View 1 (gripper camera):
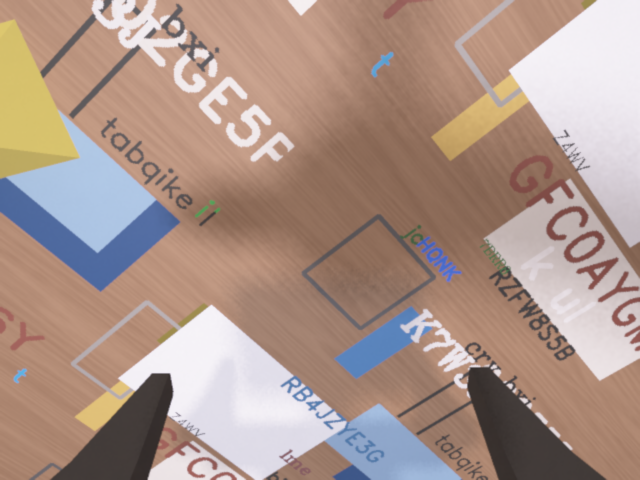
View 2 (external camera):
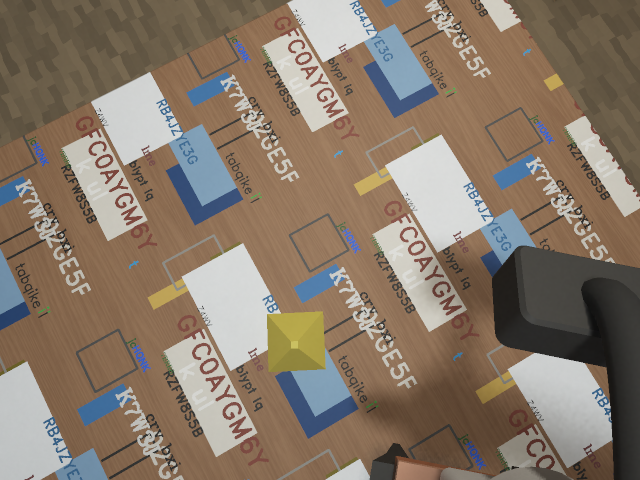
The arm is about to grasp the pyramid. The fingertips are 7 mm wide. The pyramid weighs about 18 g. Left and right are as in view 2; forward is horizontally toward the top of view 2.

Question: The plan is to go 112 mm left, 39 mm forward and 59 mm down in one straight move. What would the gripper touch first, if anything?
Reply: Nothing
